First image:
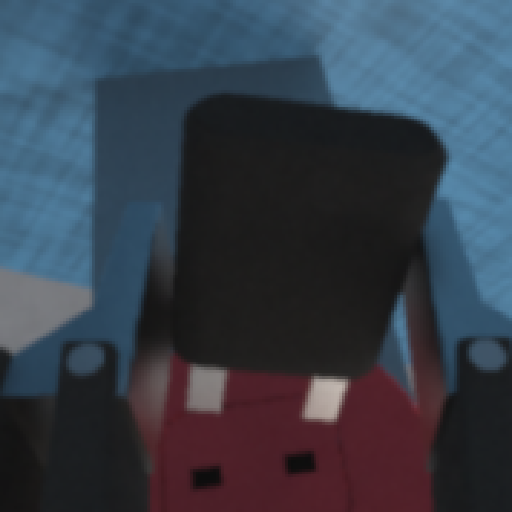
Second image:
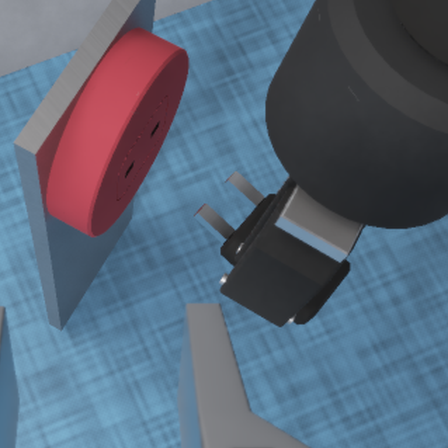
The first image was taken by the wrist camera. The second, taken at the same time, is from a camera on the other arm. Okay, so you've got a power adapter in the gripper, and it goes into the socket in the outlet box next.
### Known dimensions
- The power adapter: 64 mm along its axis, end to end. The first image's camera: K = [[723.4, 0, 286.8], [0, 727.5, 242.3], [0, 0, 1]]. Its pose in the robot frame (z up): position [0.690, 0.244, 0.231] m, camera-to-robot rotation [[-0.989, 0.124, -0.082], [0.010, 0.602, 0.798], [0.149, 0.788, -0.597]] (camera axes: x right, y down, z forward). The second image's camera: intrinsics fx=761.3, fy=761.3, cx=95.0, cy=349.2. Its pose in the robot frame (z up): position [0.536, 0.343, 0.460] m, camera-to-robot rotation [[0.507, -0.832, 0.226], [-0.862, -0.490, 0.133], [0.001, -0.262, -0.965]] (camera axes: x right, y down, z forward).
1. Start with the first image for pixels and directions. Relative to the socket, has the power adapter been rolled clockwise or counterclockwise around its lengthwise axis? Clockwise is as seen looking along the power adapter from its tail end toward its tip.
Clockwise
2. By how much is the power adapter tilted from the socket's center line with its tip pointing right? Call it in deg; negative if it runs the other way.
-10.6
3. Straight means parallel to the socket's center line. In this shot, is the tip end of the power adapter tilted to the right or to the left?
It's tilted to the left.
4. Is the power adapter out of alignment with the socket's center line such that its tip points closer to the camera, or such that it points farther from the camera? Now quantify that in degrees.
Closer, 11.0 deg
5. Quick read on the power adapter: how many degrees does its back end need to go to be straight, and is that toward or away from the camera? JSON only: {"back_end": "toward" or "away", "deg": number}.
{"back_end": "toward", "deg": 11.0}
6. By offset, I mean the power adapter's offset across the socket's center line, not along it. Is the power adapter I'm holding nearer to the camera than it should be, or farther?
It's nearer than it should be.
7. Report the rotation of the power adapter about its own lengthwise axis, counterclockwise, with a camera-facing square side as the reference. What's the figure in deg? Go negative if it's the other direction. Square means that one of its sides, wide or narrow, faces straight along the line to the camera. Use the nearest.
8.9
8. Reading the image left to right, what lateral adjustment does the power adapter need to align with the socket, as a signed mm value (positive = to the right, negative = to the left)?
-3 mm
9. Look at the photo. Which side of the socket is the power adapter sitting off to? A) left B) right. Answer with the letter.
B
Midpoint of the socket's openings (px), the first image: (253, 470)
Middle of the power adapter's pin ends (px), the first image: (261, 408)
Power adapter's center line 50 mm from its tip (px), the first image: (303, 202)
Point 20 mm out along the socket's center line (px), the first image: (249, 436)
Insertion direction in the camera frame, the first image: [0.01, 0.60, 0.80]
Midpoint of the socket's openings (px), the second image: (142, 149)
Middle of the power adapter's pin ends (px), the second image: (214, 192)
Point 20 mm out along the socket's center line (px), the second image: (183, 170)
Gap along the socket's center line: 36 mm
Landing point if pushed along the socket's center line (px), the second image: (139, 153)
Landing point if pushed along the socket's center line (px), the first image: (267, 473)
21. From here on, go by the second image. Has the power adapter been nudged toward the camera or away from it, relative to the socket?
Toward it
